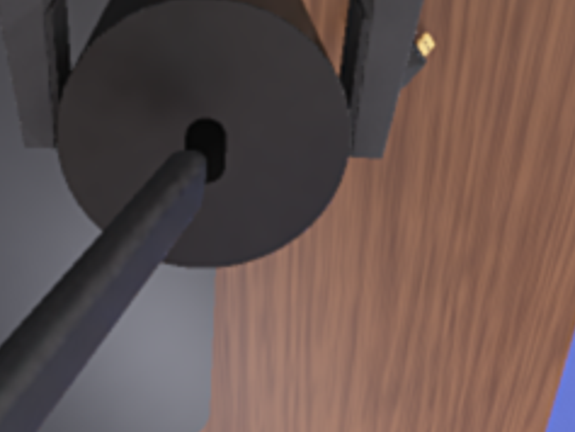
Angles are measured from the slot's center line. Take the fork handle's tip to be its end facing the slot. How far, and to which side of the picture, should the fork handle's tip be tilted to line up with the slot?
20.0° to the left

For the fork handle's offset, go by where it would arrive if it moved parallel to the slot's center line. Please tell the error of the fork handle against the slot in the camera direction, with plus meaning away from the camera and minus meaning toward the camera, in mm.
-4 mm

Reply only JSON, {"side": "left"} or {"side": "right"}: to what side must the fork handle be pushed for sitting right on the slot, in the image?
{"side": "right"}

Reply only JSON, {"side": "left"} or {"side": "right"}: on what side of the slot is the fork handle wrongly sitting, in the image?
{"side": "left"}

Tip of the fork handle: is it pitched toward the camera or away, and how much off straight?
Toward, 4.0°

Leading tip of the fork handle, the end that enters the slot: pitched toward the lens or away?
Toward the lens

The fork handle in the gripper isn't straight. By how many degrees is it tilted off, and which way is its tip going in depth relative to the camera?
4.0°, tip toward the camera
